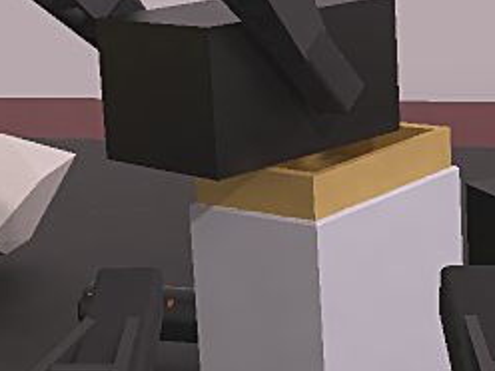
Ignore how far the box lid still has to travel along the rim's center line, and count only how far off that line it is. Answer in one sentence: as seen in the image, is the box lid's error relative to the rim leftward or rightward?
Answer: Its error is leftward.
